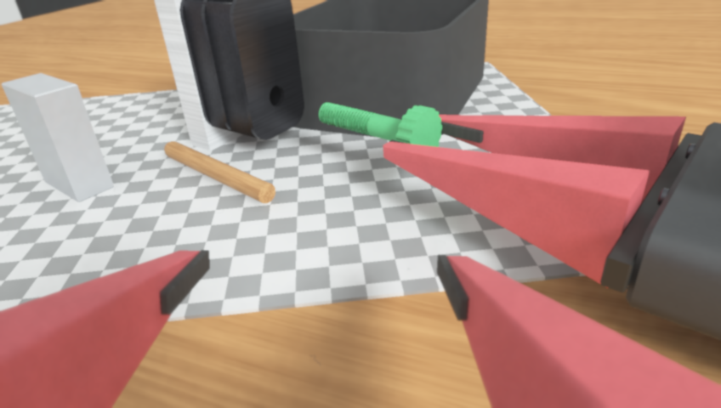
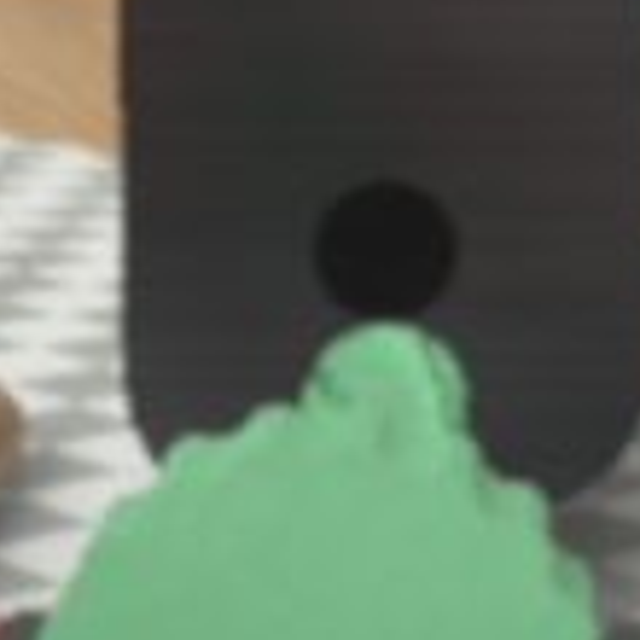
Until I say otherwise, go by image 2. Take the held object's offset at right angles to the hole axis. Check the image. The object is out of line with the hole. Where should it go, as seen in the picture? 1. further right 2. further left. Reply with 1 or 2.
1
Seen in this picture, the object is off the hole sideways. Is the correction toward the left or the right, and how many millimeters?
Toward the right, 1.1 mm
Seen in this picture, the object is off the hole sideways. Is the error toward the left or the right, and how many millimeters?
Toward the left, 1.1 mm
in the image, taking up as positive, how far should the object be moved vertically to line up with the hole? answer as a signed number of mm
+3.2 mm
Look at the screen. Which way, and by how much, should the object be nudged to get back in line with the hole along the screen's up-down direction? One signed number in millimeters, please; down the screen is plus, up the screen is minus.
-3.2 mm
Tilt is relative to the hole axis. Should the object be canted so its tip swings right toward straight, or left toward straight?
Left
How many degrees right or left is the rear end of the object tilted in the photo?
5° left.
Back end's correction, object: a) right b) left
a
